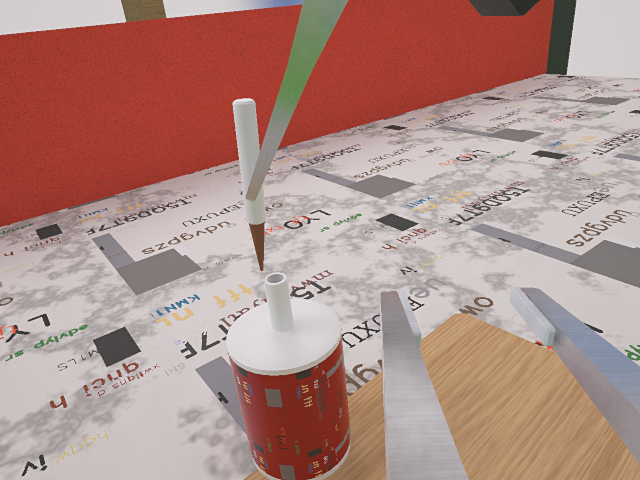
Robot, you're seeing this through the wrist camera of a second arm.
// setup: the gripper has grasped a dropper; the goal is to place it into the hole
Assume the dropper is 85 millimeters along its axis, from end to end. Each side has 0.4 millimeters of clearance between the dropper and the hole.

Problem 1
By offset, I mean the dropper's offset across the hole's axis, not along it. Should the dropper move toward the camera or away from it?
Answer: toward

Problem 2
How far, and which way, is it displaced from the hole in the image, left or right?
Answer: 6.0 mm left

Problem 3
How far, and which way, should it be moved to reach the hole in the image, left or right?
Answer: 6.0 mm right

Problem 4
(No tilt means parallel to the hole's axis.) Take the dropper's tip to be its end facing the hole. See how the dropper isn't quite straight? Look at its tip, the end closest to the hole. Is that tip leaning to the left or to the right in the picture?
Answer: Left

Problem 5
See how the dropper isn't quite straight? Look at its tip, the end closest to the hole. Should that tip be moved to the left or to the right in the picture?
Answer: Right

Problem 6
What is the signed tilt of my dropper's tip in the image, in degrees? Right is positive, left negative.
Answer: -3.1°
